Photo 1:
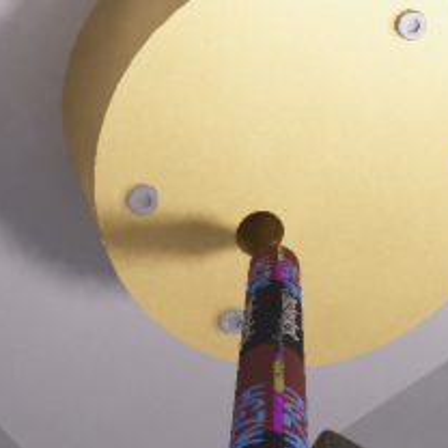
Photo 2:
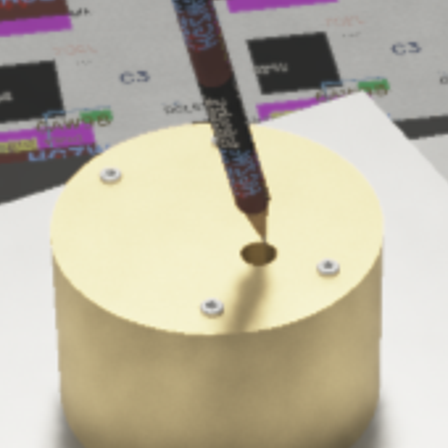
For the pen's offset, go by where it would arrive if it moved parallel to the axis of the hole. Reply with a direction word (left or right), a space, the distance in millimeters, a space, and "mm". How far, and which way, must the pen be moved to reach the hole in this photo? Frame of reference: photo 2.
left 1.5 mm

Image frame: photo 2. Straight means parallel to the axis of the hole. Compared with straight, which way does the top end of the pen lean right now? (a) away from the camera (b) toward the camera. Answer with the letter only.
b

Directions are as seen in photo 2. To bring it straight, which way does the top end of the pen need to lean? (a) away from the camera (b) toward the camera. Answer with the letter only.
a

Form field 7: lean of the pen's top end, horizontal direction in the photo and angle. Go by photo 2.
Left, 10°

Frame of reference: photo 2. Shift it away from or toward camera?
Toward

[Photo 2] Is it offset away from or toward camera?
Away

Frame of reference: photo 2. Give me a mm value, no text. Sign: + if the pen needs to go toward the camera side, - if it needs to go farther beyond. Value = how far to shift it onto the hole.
2.2
